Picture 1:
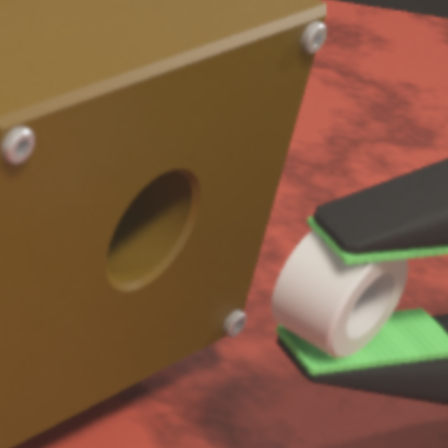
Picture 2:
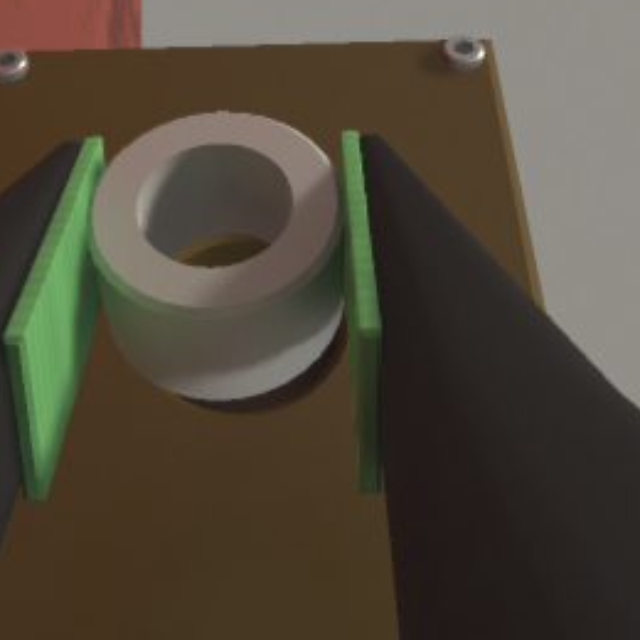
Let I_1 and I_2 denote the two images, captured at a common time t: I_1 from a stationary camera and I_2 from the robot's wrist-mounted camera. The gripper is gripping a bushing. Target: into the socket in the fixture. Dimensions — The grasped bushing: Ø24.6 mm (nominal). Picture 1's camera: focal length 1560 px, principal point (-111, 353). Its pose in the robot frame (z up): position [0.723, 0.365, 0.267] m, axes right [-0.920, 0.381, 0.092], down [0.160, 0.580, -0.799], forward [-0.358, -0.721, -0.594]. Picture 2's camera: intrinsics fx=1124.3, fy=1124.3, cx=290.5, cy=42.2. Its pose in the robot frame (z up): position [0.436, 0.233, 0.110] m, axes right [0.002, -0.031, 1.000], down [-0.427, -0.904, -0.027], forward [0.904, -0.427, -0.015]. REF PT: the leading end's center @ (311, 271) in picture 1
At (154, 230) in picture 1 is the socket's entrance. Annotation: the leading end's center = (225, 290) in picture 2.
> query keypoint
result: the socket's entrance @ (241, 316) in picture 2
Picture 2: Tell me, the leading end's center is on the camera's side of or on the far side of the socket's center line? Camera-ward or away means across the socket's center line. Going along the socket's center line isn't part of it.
Camera's side
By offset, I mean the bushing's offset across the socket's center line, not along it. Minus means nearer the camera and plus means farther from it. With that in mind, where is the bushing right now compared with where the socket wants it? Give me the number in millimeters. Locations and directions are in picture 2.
-15.4 mm
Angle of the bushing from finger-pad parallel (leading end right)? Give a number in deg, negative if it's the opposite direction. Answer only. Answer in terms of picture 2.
0
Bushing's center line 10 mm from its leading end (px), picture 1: (352, 295)
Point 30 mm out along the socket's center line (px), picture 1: (268, 300)
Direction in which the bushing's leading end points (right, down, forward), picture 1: [-0.65, -0.50, 0.57]
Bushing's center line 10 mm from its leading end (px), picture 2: (218, 231)
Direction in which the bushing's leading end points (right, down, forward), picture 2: [0.03, 0.72, 0.69]
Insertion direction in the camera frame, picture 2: [0.03, 0.72, 0.69]
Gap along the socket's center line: 28.8 mm
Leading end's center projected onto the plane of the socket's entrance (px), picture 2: (242, 427)
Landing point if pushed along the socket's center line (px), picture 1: (202, 207)
